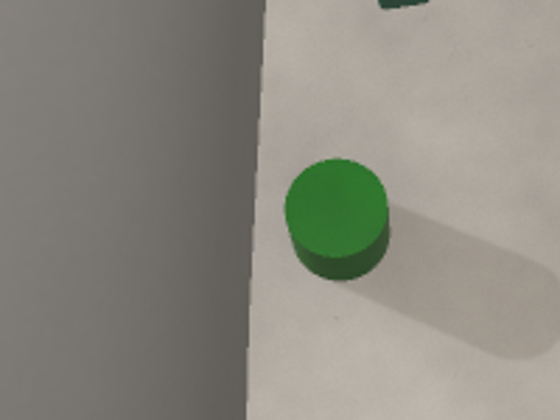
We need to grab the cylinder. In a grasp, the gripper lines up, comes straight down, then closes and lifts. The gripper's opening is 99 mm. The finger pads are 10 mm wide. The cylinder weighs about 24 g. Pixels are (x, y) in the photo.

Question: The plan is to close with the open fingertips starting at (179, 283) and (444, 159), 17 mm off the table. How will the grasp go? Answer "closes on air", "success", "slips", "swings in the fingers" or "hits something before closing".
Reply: success
